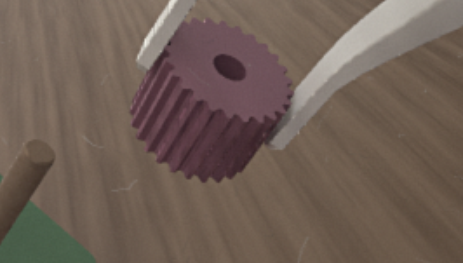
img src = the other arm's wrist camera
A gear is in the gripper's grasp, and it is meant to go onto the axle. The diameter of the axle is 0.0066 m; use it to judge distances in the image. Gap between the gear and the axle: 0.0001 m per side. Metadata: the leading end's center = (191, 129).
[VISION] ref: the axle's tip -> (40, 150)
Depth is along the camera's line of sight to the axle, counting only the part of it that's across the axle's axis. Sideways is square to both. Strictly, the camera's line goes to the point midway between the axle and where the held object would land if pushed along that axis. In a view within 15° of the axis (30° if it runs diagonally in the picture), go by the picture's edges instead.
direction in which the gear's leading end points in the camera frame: [-0.35, 0.62, 0.71]
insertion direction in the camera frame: [-0.48, 0.65, 0.59]
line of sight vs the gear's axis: 48.3°
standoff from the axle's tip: 9.9 mm
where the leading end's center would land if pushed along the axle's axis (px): (166, 160)
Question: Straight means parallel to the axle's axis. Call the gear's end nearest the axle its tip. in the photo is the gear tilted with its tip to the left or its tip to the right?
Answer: right
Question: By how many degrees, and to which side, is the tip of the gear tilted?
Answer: 5.3° to the right
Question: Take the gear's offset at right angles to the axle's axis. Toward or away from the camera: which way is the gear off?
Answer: Away from the camera
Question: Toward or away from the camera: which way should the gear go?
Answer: Toward the camera
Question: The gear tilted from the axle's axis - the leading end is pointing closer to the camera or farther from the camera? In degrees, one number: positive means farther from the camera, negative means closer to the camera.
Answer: 9.1
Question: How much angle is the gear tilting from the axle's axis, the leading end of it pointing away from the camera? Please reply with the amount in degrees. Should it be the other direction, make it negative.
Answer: 9.1
